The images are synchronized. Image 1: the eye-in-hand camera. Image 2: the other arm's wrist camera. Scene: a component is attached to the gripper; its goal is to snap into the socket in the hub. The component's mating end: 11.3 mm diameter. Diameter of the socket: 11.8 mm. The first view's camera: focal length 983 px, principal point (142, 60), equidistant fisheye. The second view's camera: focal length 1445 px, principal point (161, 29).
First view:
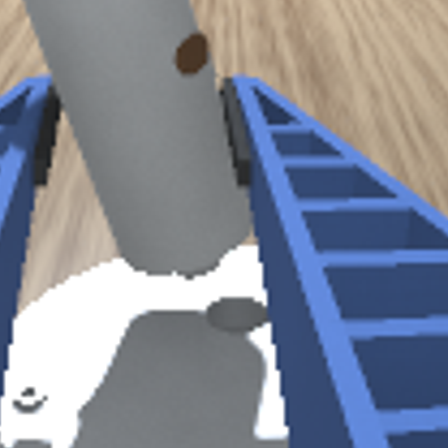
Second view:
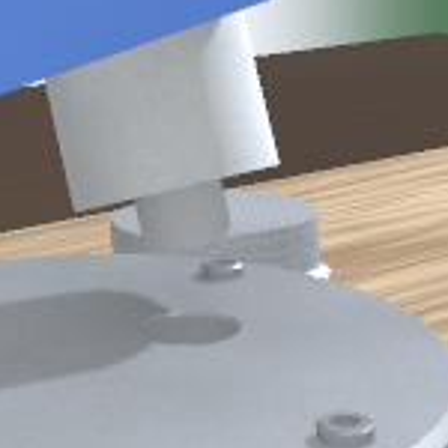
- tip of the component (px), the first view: (199, 264)
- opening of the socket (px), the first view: (237, 313)
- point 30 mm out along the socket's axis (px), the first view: (244, 171)
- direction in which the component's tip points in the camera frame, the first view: [0.31, 0.89, 0.34]
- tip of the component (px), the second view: (190, 246)
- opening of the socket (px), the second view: (189, 327)
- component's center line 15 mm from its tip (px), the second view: (163, 130)
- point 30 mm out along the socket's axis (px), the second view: (182, 80)
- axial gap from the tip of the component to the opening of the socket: 0.73 cm
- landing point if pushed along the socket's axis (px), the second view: (192, 302)
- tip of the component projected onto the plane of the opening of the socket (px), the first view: (198, 296)
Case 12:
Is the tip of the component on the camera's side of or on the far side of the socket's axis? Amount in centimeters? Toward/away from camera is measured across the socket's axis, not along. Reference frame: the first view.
0.56 cm to the far side
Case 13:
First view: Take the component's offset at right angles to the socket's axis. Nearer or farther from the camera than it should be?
farther
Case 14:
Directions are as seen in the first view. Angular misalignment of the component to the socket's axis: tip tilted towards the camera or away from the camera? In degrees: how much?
2.7 degrees away
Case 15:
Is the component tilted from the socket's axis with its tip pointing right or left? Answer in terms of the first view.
right
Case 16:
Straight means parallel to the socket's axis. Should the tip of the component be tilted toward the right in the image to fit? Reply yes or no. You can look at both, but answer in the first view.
no
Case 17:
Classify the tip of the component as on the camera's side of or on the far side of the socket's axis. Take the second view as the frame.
far side
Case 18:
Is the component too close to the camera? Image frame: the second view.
No.
